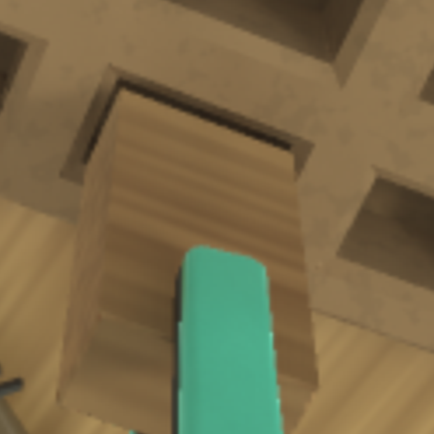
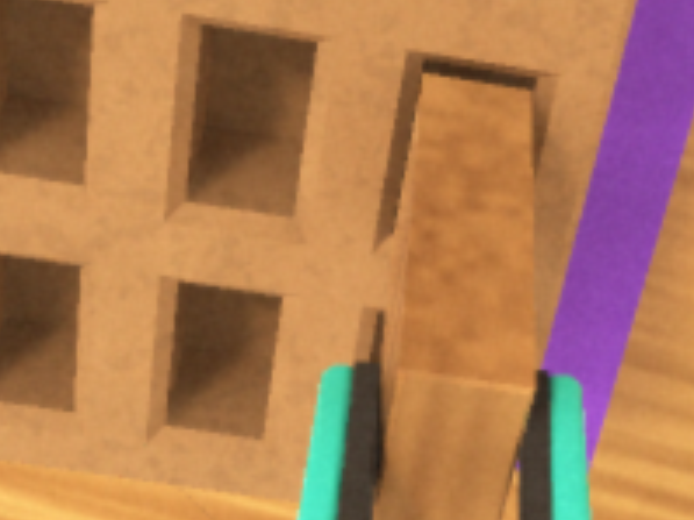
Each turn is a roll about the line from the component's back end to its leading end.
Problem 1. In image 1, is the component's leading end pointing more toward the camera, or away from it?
away

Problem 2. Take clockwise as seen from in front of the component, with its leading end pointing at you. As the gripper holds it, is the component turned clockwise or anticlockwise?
anticlockwise

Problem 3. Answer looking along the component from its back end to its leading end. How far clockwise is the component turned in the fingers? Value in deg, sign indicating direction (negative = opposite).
8

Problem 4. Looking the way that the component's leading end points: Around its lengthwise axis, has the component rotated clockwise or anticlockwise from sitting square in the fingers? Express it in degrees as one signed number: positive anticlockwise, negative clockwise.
-8

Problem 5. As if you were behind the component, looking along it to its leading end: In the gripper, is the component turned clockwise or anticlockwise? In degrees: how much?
clockwise, 8 deg

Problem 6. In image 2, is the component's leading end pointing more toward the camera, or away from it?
away
